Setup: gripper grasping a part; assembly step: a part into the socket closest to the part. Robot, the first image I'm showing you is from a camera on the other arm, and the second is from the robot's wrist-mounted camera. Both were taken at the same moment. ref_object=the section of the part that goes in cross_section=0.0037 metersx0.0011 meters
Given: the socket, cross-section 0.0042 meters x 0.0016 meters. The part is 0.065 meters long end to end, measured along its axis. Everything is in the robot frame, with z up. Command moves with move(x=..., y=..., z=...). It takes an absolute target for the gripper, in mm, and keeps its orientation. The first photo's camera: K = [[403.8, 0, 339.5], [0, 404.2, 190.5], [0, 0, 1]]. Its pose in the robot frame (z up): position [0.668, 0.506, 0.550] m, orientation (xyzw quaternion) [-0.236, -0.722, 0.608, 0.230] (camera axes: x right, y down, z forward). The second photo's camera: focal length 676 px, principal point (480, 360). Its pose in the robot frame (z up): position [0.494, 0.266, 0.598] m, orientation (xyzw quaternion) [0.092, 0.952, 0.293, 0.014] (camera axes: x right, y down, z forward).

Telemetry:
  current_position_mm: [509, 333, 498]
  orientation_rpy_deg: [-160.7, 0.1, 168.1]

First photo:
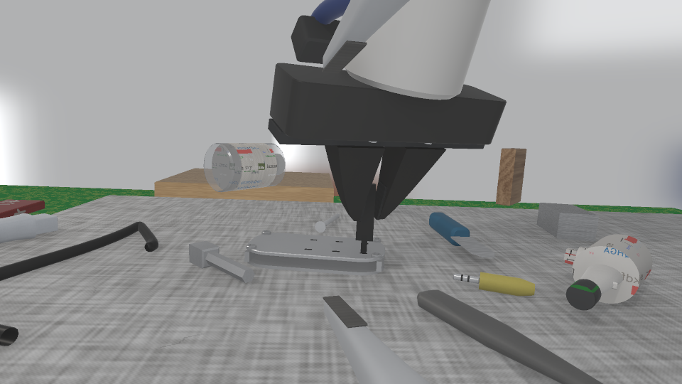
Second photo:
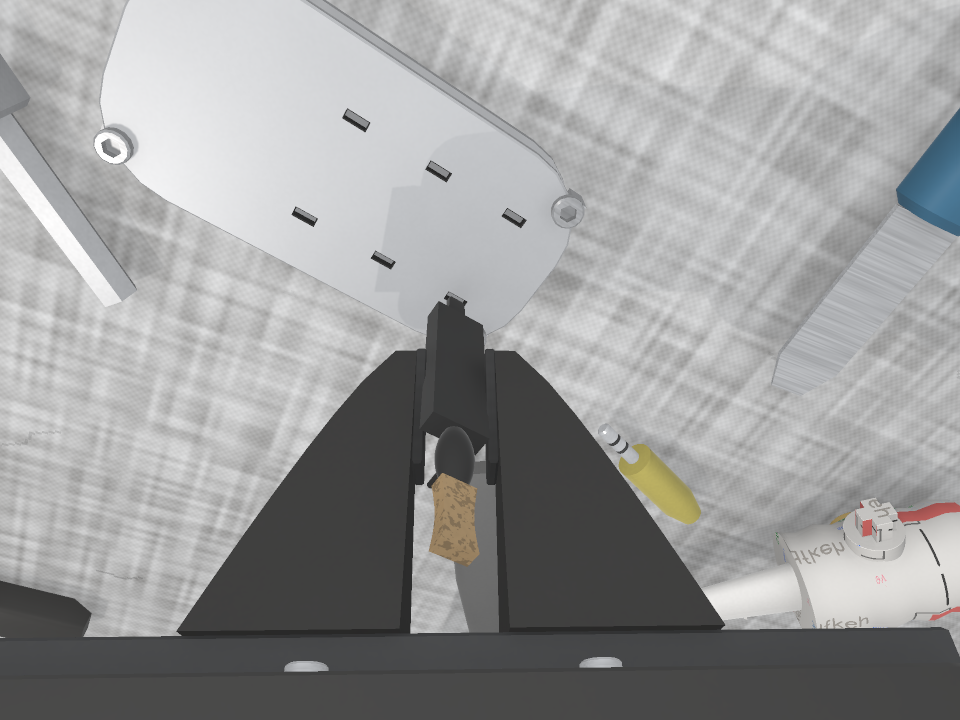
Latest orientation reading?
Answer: [-160.7, 0.1, 168.1]
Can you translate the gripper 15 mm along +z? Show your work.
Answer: Now at [509, 333, 498]
Move by [0, 0, 15]
x: 509 + 0 = 509
y: 333 + 0 = 333
z: 498 + 15 = 513
=> move(x=509, y=333, z=513)
